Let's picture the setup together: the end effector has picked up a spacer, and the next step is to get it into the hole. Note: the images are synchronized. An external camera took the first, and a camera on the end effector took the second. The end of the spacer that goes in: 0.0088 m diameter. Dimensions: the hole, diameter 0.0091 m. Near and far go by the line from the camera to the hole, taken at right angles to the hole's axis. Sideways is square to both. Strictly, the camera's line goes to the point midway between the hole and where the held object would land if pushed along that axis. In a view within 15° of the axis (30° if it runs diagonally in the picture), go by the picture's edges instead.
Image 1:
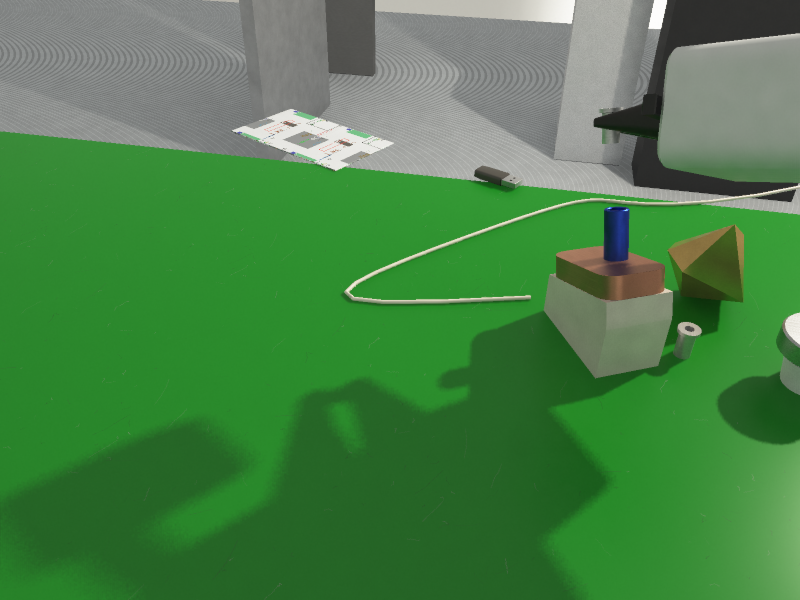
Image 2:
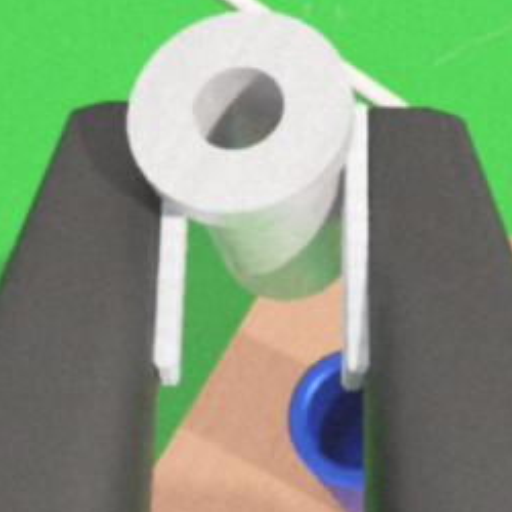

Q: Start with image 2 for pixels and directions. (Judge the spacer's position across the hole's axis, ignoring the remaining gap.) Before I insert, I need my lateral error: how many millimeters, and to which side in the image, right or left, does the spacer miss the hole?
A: 2.0 mm, right
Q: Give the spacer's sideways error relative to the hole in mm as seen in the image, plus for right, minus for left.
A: +2.0 mm
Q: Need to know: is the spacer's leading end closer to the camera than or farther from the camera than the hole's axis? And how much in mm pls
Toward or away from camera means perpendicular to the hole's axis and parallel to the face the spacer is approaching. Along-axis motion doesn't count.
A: Farther, 3.1 mm
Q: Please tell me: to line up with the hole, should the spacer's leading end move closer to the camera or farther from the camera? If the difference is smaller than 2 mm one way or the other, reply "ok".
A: Closer
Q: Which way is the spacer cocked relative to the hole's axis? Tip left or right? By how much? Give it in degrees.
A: Left, 2 degrees
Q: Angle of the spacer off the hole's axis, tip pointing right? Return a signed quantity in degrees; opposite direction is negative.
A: -2
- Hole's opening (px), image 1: (616, 208)
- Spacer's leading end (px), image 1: (610, 143)
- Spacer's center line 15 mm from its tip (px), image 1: (611, 112)
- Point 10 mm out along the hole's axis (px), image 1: (616, 189)
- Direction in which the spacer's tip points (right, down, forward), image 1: [0.08, 0.96, 0.25]
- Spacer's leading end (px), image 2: (289, 236)
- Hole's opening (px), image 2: (357, 414)
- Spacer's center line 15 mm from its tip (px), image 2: (245, 127)
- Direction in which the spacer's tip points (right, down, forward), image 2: [0.20, 0.40, 0.89]
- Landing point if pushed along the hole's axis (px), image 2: (360, 373)
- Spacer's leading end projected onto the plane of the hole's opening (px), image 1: (610, 208)
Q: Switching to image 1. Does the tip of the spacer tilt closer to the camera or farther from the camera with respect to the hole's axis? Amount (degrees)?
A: Closer, 2 degrees
